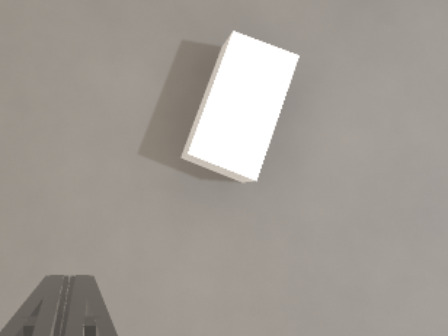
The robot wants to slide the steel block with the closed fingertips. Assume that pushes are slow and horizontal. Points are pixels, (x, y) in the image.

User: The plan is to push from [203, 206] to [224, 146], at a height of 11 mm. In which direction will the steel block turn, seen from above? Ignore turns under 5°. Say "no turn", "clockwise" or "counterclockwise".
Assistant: no turn
